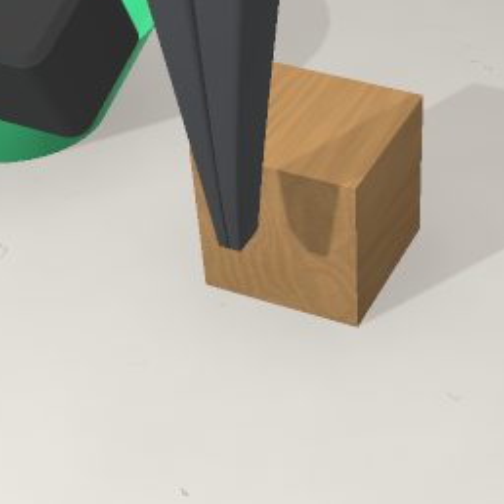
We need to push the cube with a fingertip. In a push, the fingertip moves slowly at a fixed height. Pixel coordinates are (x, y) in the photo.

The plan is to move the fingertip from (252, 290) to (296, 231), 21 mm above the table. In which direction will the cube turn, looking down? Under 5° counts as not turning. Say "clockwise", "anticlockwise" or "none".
none

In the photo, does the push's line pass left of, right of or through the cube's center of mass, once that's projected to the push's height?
Through it

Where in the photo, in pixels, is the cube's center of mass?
(312, 191)

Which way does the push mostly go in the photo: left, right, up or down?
up
